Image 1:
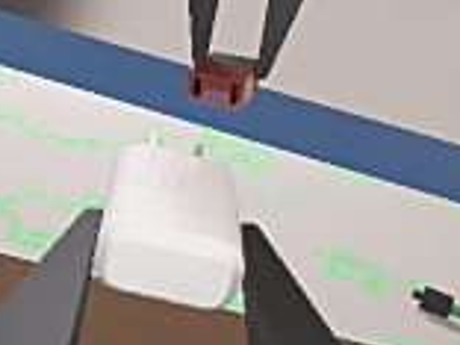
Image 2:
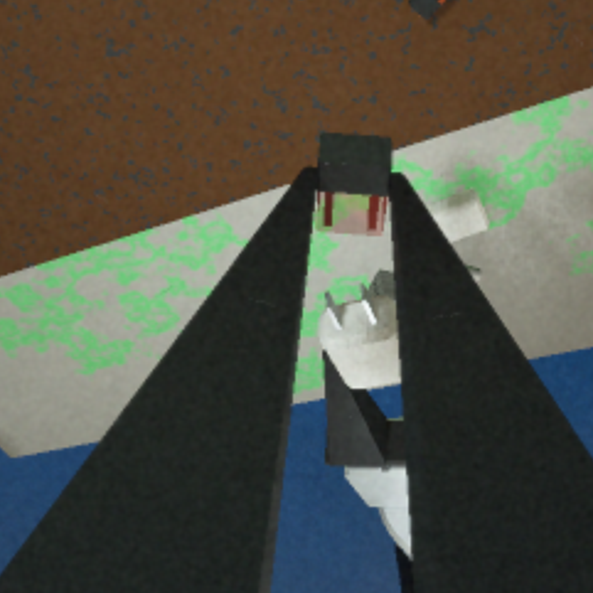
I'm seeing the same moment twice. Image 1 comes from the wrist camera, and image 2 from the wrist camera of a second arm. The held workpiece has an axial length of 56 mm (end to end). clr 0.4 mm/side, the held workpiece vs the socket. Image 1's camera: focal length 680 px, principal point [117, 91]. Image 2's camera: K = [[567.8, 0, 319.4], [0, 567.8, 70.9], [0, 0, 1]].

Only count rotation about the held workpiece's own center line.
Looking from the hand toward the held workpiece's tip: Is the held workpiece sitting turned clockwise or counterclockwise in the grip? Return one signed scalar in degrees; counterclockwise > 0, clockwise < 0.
-8

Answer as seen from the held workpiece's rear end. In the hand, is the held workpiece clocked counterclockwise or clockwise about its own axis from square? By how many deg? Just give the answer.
Clockwise, 8°

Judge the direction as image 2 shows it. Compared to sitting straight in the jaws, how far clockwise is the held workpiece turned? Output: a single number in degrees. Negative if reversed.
-8
